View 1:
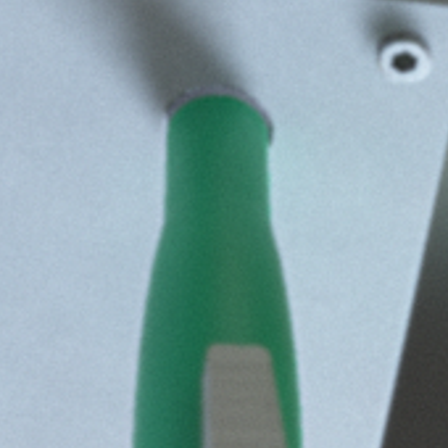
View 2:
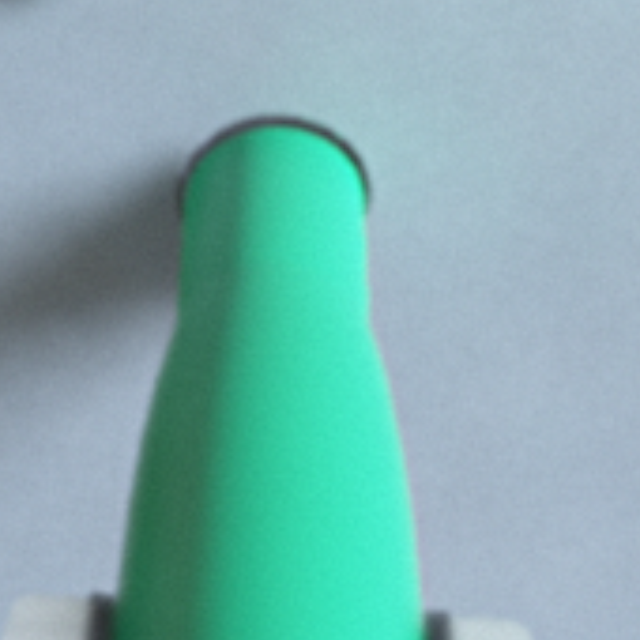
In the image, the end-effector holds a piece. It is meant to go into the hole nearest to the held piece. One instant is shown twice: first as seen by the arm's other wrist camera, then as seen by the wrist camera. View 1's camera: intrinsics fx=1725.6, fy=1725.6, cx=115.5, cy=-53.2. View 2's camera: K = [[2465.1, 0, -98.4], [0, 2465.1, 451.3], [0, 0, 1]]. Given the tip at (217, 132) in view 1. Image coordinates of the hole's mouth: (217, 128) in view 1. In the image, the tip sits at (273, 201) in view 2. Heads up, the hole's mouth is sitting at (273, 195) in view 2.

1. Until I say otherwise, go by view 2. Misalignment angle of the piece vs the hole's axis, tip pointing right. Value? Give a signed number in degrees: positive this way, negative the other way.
0

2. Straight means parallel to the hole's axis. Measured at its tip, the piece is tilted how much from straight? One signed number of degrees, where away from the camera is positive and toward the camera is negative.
+5°

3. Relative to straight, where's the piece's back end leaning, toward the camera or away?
It's leaning toward the camera.
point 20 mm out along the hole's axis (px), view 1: (199, 276)
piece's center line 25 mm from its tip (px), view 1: (217, 324)
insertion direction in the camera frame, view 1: [0.13, -0.54, 0.83]
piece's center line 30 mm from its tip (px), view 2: (267, 547)
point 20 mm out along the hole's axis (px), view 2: (270, 435)
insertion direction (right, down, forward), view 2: [0.12, -0.66, 0.74]
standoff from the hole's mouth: 0 mm
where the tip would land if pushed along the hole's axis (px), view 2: (273, 196)
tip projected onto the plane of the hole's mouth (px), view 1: (217, 129)
